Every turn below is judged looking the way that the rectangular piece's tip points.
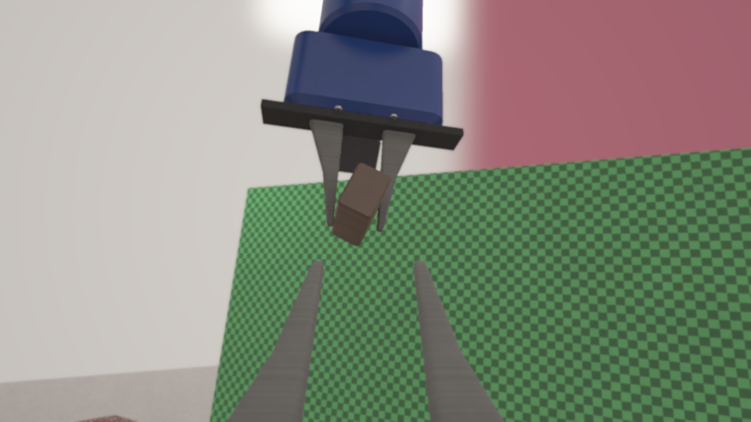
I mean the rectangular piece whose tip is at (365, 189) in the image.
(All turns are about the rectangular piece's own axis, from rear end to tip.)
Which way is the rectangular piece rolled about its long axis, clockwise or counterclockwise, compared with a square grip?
counterclockwise
